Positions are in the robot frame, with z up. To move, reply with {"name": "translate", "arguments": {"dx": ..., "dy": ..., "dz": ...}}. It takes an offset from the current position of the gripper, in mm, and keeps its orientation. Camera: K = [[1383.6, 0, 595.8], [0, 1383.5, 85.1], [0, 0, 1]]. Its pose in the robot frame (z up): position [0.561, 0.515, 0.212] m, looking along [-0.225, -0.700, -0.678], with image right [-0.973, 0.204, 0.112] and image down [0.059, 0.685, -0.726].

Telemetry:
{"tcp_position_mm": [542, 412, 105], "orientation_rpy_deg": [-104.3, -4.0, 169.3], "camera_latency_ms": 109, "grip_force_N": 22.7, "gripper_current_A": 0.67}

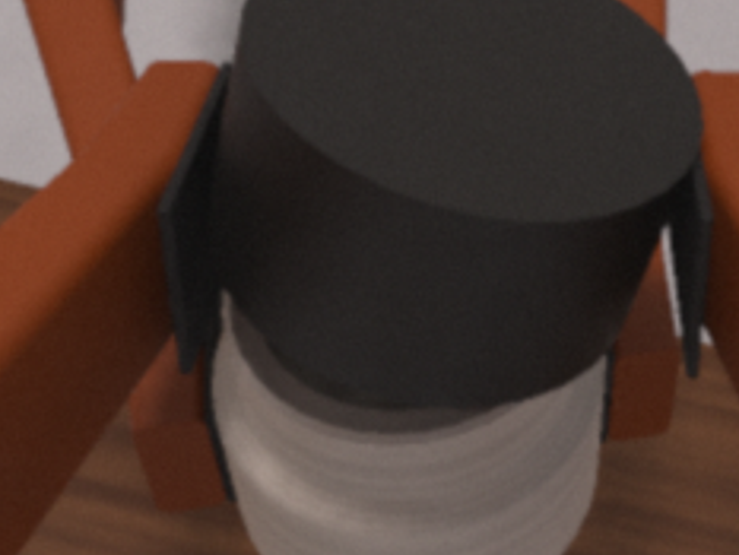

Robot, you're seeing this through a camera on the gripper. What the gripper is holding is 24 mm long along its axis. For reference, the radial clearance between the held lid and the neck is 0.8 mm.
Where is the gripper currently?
[542, 412, 105]
